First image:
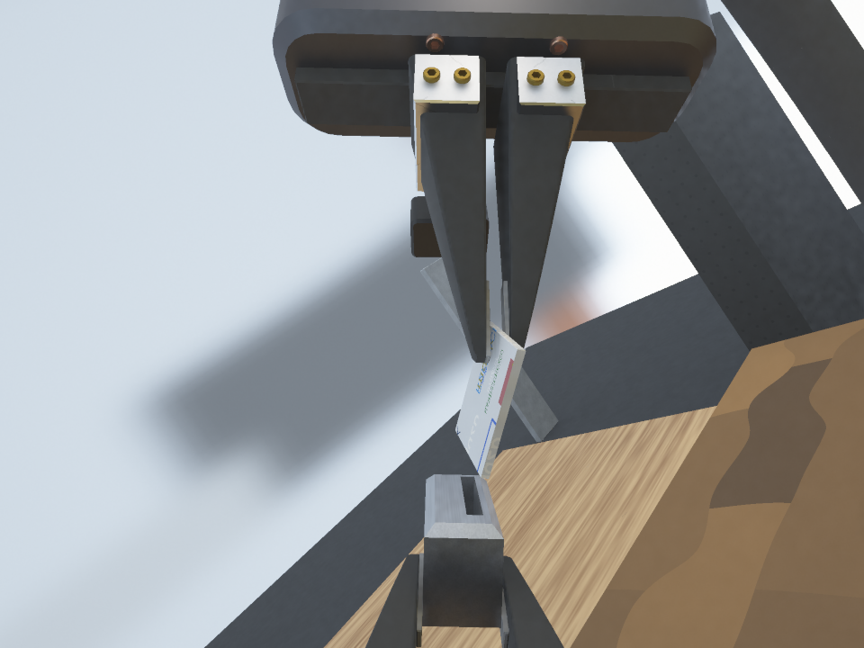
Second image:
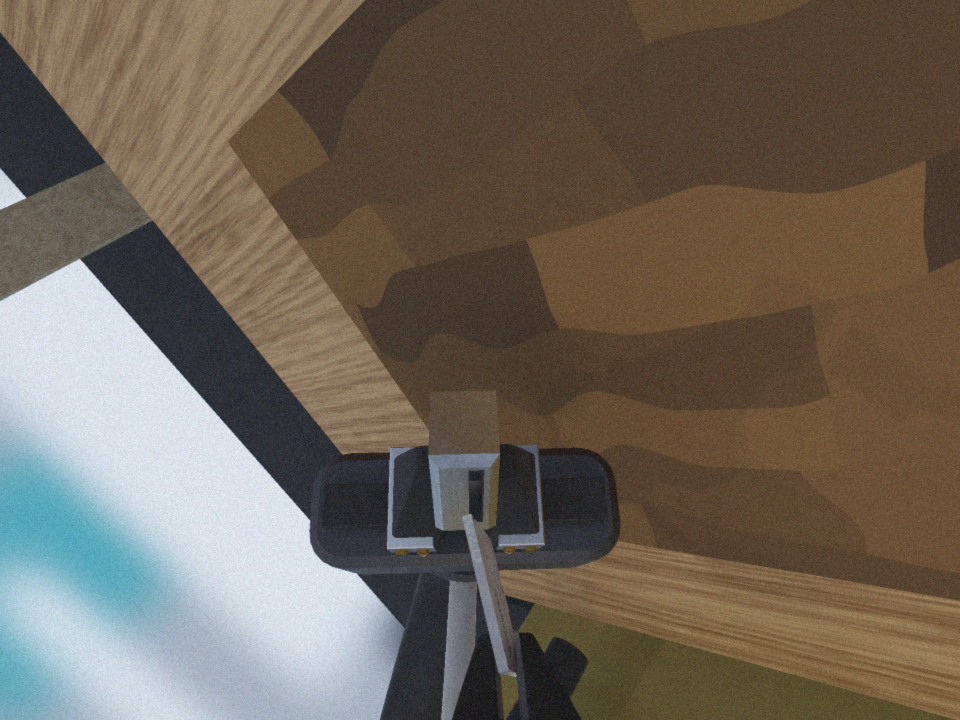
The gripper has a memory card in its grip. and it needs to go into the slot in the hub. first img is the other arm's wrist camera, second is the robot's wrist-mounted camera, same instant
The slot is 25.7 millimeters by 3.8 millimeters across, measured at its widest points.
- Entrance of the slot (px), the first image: (470, 493)
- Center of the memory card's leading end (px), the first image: (470, 453)
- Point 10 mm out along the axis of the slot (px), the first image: (471, 454)
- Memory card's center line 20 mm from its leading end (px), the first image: (490, 380)
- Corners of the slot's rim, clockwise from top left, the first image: (460, 476), (474, 476), (483, 515), (466, 514)
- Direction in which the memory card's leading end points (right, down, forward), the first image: [-0.23, 0.95, 0.22]
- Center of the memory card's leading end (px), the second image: (477, 527)
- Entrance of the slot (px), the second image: (476, 497)
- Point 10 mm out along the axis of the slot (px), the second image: (477, 534)
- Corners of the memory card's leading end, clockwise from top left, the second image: (461, 515), (470, 513), (490, 537), (482, 540)
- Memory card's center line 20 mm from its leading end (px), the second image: (498, 614)
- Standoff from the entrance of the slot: 10 mm
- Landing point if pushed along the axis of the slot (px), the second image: (475, 492)
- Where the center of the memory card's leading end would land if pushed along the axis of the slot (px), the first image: (469, 490)

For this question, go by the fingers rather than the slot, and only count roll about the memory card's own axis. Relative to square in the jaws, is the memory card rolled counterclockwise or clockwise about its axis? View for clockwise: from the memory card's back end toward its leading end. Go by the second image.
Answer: Counterclockwise

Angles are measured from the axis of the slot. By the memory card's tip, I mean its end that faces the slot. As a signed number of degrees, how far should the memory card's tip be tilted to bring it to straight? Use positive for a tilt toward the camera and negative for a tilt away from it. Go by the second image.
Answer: -11°

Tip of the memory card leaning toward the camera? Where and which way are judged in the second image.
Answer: Yes

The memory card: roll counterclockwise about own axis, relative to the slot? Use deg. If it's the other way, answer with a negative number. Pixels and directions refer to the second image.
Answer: 13

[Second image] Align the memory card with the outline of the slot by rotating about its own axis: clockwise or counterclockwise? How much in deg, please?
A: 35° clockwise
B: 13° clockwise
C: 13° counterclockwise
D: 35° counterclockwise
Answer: B

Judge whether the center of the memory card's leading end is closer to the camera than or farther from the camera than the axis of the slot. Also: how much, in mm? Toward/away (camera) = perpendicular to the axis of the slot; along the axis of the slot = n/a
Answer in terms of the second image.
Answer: 3 mm closer

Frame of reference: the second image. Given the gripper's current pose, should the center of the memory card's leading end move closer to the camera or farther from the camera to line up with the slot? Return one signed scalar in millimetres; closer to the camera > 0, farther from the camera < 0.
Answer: -3

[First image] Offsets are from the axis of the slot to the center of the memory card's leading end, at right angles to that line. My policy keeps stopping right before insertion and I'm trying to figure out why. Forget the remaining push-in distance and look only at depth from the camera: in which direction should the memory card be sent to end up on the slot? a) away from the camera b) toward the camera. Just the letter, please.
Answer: b

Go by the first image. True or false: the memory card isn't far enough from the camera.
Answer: False

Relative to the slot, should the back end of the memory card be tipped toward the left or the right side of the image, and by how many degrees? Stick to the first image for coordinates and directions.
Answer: Toward the left side, 13 degrees

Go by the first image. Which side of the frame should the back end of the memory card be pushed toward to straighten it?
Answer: Left
